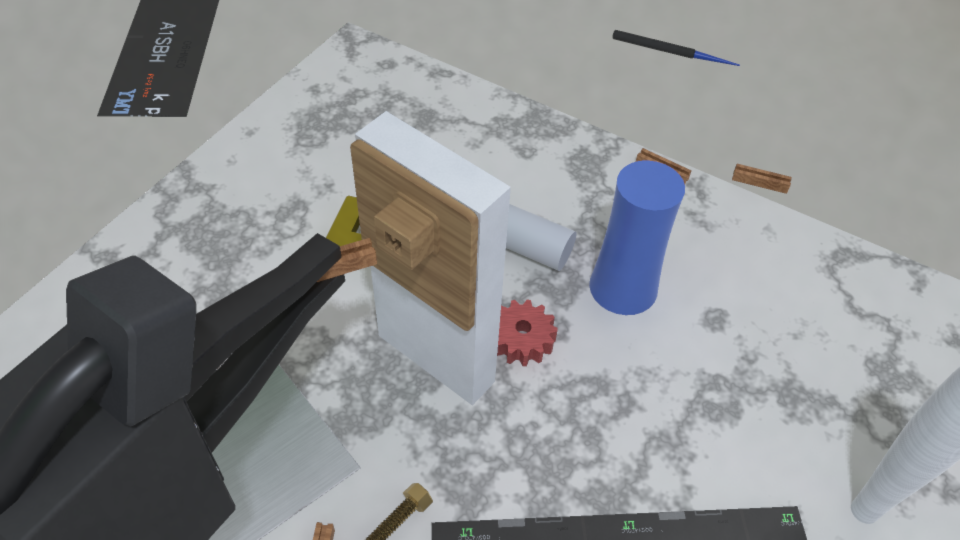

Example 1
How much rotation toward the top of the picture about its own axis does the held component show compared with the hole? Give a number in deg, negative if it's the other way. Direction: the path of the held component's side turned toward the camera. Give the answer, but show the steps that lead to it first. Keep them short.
Across its leading end, its midline runs from [370, 243] to [376, 258]
Matched to the hole, that would run from [370, 243] to [376, 258]
So it's rolled about 0°
Final answer: 0
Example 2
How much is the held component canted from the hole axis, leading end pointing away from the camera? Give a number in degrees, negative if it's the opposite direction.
-16
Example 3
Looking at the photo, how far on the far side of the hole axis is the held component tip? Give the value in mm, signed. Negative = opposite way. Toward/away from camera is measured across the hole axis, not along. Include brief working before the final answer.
Leading end at [373, 251], hole at [392, 243]
Gap along the axis ≈ 8.1 mm
Pushed straight in, it lands at [387, 239]
Its miss has a component of 1.8 px further from the camera
Scale that way ≈ 1.04 px/mm
Offset = 1.8 / 1.04 = 1.7 mm
Final answer: 1.7
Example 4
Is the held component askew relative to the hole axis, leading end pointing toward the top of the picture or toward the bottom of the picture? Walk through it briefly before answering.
Leading end at [373, 251]
10 mm back along its center line: [350, 257]
If it were straight, that would be at [356, 265]
The difference has a component of 9.8 px toward the top of the picture
At about 2.43 px/mm, that's 9.8 / 2.43 = 4.0 mm
Its rear end leans asin(4.0 / 10) = 24° that way, so its leading end points toward the bottom of the picture
Final answer: Down
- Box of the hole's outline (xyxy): [384, 232, 401, 255]
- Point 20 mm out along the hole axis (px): [359, 272]
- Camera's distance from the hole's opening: 36.1 cm
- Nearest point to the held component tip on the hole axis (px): [379, 255]
